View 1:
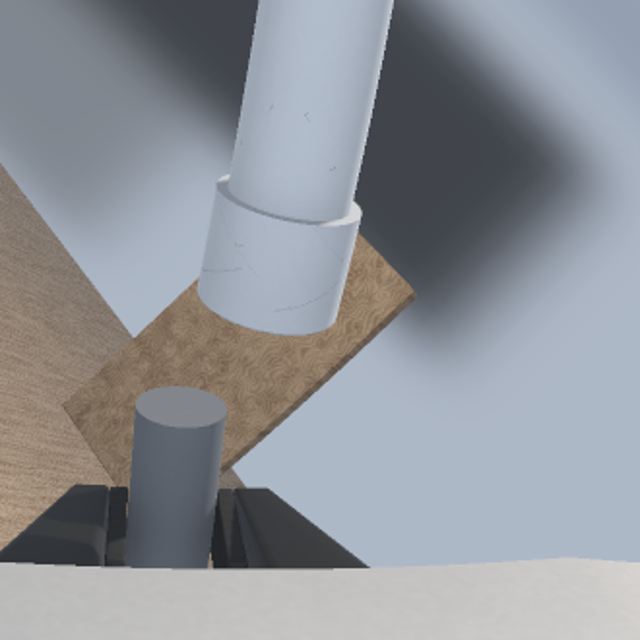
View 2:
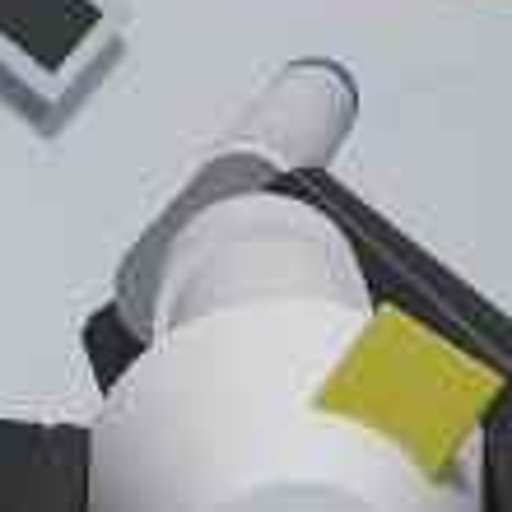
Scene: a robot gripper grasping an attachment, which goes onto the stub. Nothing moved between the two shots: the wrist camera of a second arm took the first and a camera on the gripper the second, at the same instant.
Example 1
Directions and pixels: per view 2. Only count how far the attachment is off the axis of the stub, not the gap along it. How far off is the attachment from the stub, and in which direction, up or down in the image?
3.1 mm up
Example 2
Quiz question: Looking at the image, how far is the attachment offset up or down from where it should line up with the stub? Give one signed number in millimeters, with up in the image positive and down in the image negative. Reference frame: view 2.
+3.1 mm
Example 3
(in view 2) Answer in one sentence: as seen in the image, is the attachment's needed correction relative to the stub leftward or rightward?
Its needed correction is leftward.
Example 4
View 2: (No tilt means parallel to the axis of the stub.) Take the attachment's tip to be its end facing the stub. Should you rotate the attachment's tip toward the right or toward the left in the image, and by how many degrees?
Toward the right, 8°
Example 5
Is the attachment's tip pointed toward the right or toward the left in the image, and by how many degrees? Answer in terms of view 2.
Toward the left, 8°
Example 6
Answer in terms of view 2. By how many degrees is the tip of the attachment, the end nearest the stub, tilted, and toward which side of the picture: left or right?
8° to the left
